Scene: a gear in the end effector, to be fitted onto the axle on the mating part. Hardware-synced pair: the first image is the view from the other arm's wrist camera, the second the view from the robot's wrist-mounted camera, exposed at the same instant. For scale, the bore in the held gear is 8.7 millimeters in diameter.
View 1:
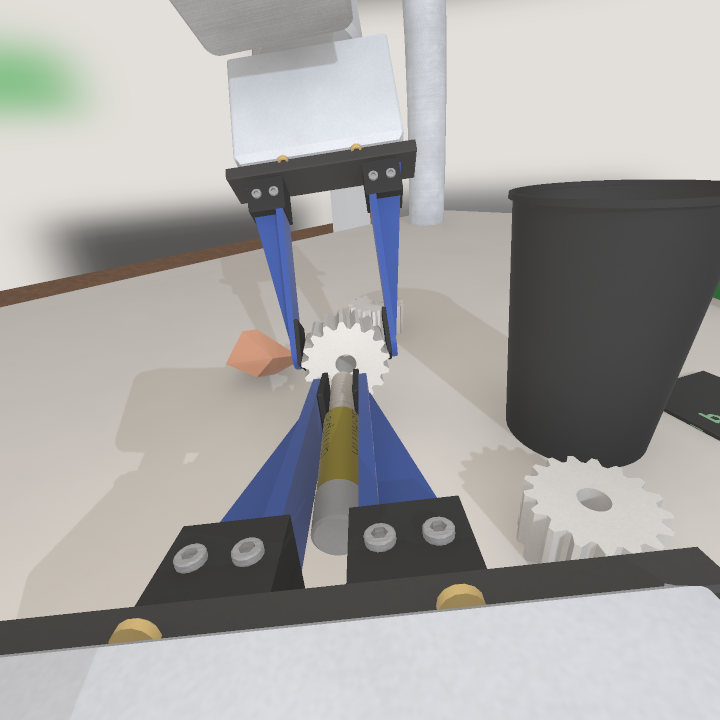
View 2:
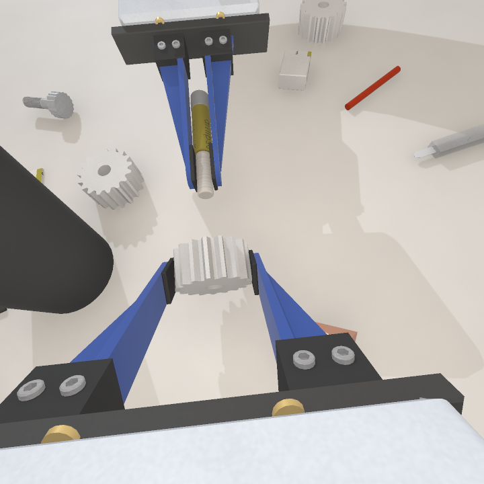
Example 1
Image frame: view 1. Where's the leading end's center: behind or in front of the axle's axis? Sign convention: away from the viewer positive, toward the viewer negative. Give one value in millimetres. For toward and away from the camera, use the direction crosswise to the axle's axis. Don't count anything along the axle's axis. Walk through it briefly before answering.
View 1: leading end at (345,364), axle at (343,381)
View 2: leading end at (211,249), axle at (205,195)
Let g be the gap along the axis, d the offset away from view 1's camera, and s the offset to the right in view 1
s ≈ 0.7 mm
In view 1 it looks 7.2 mm out along the axis: 0.45 g - 0.89 d = 7.2
In view 2 it looks 26.5 mm out along the axis: 0.86 g + 0.49 d + 0.14 s = 26.5
Solving: g = 27.4 mm, d = 5.8 mm
So: 5.8
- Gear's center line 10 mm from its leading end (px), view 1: (345,354)
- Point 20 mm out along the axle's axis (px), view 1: (344,358)
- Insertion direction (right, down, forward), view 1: [0.02, 0.41, -0.91]
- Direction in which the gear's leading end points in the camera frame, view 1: [0.05, 0.40, -0.92]
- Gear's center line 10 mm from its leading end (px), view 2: (212,269)
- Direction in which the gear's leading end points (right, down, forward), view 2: [-0.13, -0.93, 0.35]
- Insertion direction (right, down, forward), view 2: [-0.10, -0.93, 0.36]
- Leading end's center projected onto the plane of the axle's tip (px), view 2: (207,201)
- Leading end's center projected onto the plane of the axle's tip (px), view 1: (345,396)
